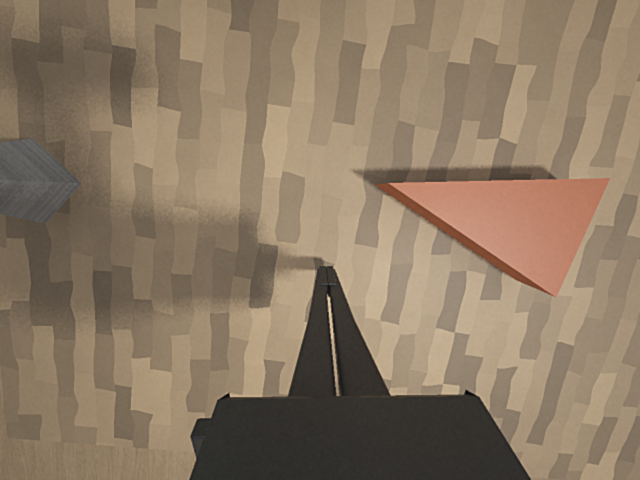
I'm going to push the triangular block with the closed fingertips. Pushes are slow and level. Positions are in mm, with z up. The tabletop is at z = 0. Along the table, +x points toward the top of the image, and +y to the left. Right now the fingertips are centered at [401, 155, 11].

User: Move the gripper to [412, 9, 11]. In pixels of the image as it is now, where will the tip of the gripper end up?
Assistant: [532, 255]

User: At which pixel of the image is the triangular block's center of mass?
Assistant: [500, 219]

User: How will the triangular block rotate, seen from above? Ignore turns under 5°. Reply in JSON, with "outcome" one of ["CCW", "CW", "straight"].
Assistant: {"outcome": "CCW"}

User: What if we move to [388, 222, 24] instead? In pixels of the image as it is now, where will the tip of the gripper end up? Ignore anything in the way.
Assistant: [225, 297]

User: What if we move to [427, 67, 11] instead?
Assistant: [454, 234]
